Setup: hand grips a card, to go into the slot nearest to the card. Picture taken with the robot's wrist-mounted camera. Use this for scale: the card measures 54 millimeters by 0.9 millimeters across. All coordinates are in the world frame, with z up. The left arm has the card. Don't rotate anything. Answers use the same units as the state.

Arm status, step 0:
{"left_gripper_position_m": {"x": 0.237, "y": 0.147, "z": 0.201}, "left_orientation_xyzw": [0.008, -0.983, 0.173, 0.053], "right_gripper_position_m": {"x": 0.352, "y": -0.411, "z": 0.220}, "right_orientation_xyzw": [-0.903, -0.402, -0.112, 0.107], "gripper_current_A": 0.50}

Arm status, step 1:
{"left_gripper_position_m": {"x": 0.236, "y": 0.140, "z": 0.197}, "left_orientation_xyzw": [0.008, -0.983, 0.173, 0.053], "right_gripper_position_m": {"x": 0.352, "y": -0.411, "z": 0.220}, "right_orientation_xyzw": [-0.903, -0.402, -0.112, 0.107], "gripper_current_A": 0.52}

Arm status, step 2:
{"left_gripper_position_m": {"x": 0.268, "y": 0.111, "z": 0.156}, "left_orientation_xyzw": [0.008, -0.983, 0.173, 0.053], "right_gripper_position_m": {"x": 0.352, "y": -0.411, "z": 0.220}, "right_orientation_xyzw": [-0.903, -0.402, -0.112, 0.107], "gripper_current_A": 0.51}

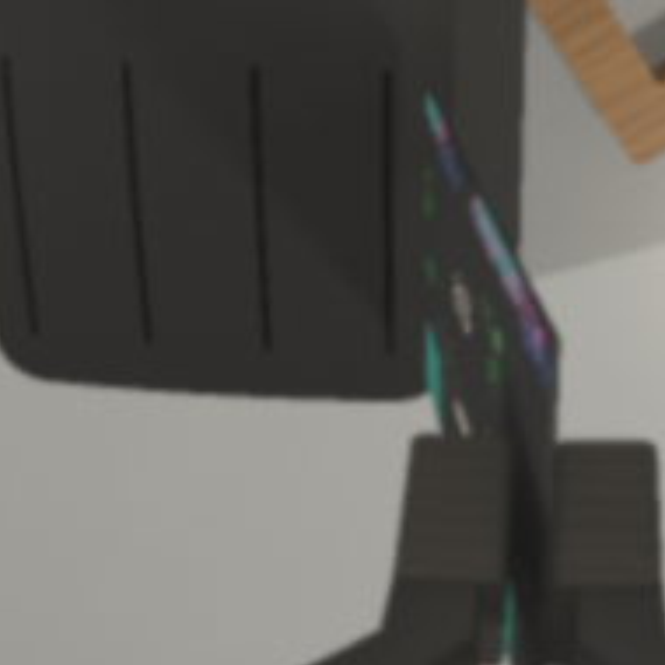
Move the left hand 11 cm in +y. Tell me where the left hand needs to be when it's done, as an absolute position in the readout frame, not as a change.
{"x": 0.268, "y": 0.221, "z": 0.156}
